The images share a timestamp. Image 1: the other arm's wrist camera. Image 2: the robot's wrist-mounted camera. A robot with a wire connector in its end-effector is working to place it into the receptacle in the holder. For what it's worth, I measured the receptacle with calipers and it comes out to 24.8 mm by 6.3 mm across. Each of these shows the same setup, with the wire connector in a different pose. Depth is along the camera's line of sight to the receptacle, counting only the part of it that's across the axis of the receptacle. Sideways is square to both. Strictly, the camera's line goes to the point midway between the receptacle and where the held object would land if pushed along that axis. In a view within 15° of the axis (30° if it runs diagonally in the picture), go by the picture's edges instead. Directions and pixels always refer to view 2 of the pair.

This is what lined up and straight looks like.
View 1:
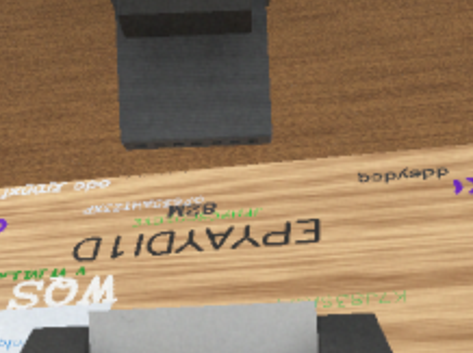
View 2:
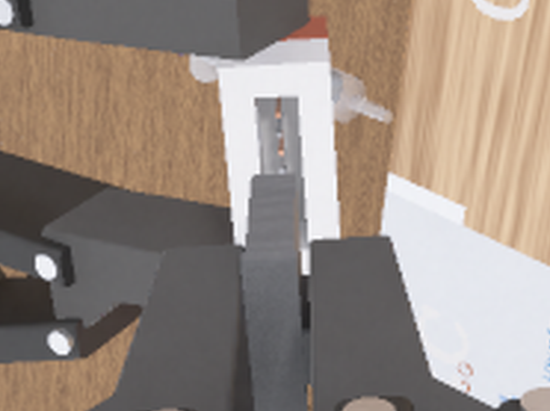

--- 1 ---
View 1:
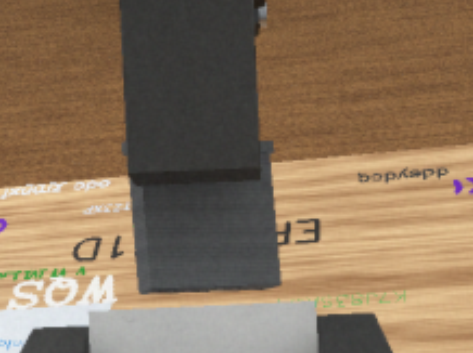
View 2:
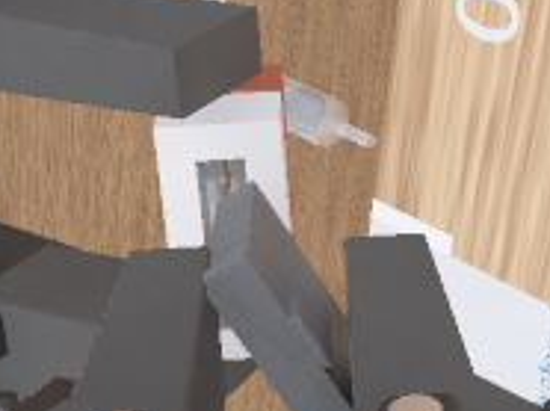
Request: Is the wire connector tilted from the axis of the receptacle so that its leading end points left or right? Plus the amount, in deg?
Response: 0°
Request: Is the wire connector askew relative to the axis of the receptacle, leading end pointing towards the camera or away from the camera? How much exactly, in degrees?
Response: 2° away
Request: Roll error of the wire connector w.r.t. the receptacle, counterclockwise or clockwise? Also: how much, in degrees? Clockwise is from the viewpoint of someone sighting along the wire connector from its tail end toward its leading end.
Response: 28° counterclockwise
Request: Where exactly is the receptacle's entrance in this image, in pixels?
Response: (228, 246)
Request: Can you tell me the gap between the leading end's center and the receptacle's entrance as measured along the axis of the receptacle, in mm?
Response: 3.8

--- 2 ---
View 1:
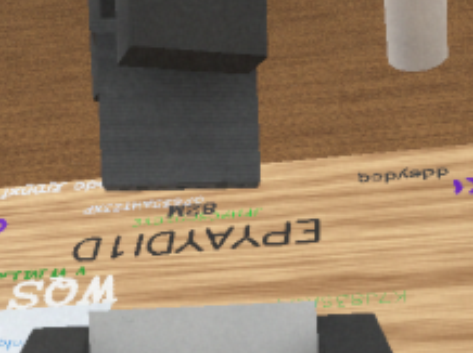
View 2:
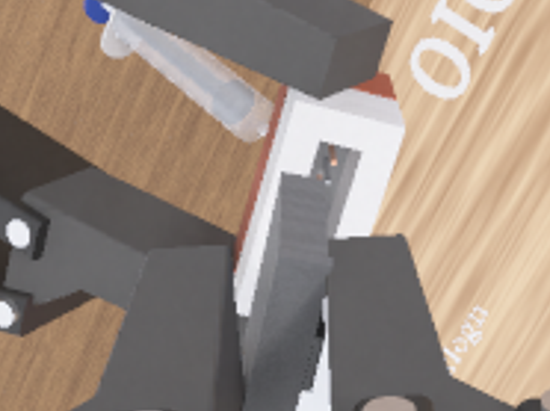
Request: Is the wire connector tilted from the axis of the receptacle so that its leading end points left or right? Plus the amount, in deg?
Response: 2° right
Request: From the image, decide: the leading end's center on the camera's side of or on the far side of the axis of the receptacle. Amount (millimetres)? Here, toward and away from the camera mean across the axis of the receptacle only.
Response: 4.3 mm to the camera's side
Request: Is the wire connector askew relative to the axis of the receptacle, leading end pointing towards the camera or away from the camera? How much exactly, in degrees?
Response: 0°
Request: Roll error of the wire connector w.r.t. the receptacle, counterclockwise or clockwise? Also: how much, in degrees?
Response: 3° counterclockwise
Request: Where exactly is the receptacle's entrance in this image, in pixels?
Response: (316, 223)
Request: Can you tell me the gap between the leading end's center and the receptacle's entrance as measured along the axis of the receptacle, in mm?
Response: 18.6

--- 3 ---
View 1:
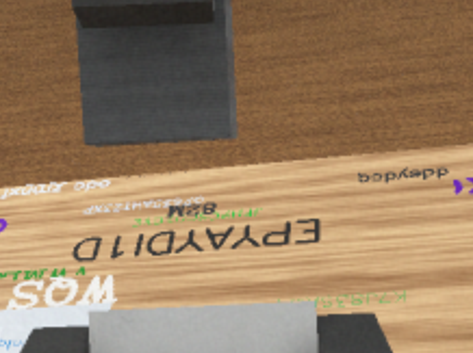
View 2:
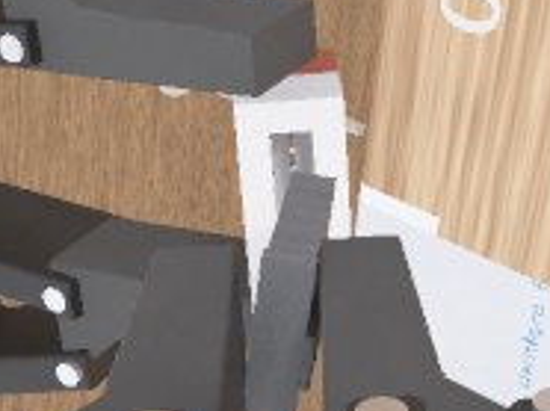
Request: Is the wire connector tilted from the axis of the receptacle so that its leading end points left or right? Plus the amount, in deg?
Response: 10° right
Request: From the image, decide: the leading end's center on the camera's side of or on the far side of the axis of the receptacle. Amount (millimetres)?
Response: 5.8 mm to the camera's side
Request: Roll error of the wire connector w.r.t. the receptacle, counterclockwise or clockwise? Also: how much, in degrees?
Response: 11° clockwise
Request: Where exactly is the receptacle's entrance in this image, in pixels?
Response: (296, 209)
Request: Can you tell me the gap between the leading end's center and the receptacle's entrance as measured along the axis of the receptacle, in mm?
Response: 27.4

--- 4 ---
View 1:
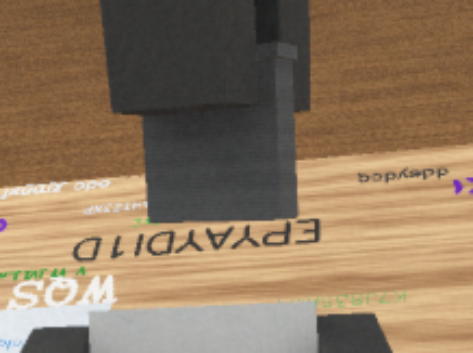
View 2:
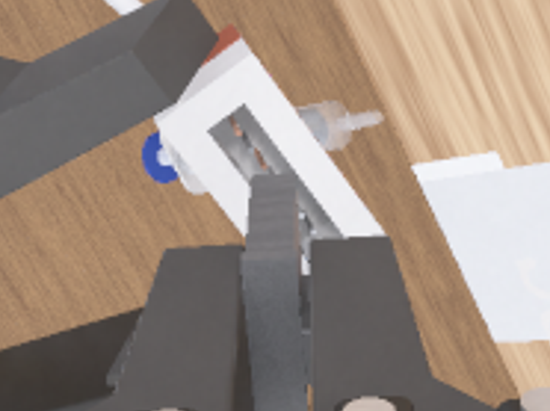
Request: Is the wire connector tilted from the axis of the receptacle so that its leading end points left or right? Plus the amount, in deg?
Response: 11° right
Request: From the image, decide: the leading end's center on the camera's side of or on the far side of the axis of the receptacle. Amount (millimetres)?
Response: 4.3 mm to the far side
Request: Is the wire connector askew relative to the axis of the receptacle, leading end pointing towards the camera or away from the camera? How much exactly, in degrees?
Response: 2° towards
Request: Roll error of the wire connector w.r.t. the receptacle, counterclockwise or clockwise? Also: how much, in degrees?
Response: 31° clockwise
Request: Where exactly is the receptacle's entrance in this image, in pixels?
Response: (278, 186)
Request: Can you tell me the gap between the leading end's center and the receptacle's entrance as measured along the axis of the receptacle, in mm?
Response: 13.4
